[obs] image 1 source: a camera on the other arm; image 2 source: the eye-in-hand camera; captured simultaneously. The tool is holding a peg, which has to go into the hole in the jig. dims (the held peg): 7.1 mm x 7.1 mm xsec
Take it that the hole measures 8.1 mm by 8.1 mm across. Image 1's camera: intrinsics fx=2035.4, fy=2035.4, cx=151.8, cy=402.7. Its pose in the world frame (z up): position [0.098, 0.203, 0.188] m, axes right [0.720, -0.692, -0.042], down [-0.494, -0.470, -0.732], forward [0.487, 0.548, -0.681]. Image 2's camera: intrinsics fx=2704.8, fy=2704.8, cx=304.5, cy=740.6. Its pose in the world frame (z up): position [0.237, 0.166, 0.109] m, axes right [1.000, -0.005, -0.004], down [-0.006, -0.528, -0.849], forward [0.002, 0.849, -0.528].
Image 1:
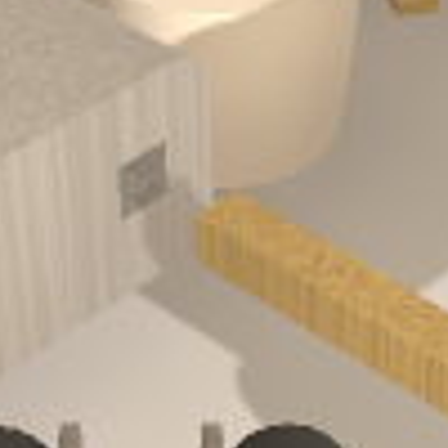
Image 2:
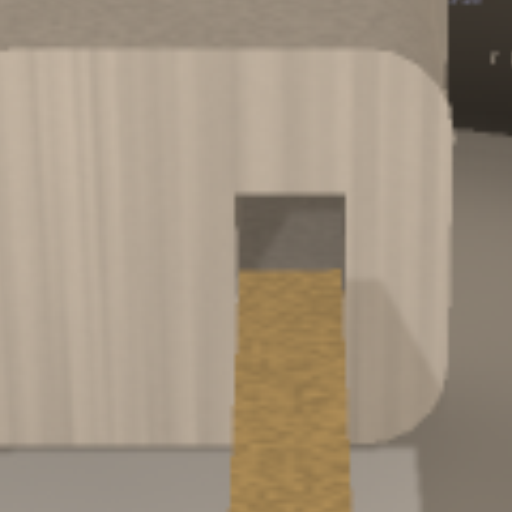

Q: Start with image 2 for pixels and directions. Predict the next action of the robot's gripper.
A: It's lined up and straight, so slide it straight in.
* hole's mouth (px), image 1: (143, 180)
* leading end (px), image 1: (216, 225)
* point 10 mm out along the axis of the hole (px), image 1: (199, 213)
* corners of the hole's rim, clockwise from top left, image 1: (118, 168), (165, 140), (167, 192), (121, 220)
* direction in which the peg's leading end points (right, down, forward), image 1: [-0.69, -0.47, 0.55]
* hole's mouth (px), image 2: (290, 245)
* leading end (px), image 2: (290, 317)
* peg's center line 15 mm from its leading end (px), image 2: (290, 407)
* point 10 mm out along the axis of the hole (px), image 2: (290, 298)
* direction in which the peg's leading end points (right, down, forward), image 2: [0.00, -0.53, 0.85]
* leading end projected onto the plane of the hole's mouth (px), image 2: (290, 249)
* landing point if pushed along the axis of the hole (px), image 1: (143, 182)
